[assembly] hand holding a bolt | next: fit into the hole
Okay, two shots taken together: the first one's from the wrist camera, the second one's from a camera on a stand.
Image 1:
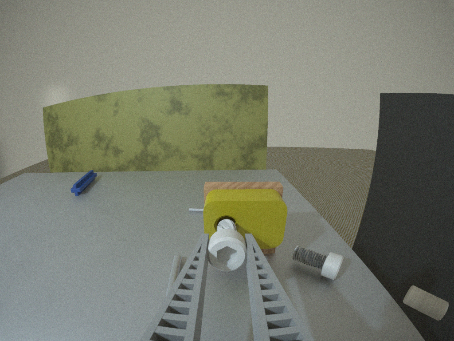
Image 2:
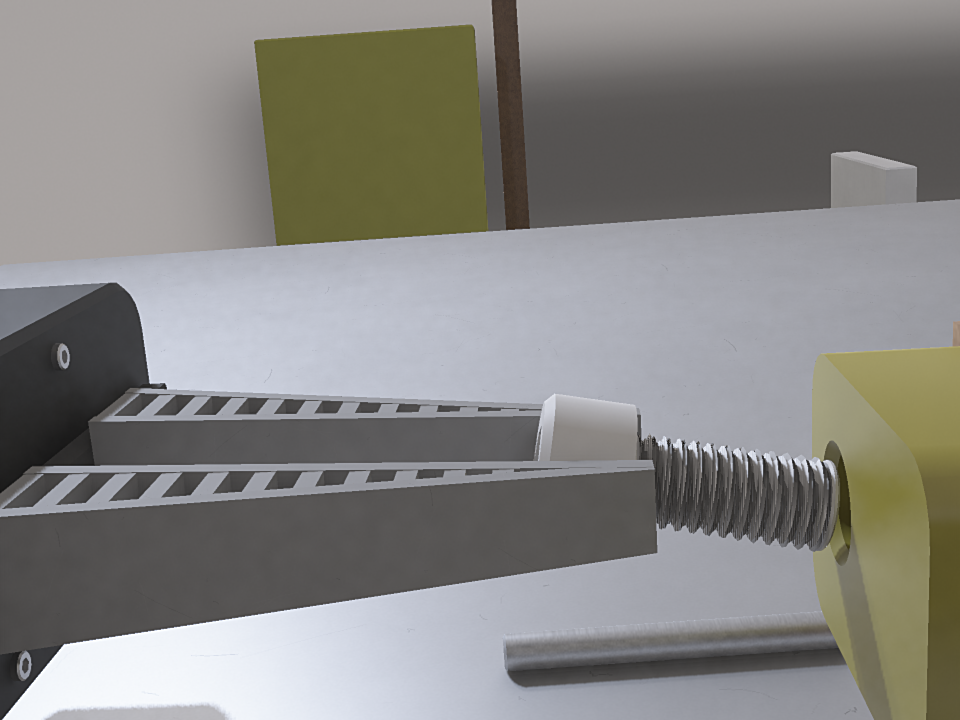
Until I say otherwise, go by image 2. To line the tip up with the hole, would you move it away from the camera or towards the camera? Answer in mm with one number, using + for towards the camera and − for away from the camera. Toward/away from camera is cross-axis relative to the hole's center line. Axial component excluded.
0
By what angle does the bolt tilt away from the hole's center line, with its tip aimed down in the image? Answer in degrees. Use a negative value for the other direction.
11
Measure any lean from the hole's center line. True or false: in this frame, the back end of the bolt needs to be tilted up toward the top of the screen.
False
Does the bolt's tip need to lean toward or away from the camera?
It needs to lean toward the camera.
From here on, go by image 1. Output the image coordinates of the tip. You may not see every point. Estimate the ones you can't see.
(226, 227)
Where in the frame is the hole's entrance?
(226, 226)
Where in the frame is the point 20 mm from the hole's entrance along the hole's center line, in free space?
(226, 239)
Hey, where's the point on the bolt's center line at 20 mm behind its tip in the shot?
(226, 237)
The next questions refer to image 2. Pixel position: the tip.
(826, 505)
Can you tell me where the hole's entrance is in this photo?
(836, 502)
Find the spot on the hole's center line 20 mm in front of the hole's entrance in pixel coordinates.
(716, 508)
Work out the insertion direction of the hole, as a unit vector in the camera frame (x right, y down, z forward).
[1.00, -0.05, -0.07]
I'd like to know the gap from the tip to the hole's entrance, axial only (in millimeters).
2
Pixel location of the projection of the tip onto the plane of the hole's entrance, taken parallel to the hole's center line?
(836, 505)
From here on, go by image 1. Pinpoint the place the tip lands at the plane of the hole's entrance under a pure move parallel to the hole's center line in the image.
(226, 226)
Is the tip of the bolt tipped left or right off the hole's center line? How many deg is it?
0 degrees
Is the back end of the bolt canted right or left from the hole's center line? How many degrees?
0 degrees
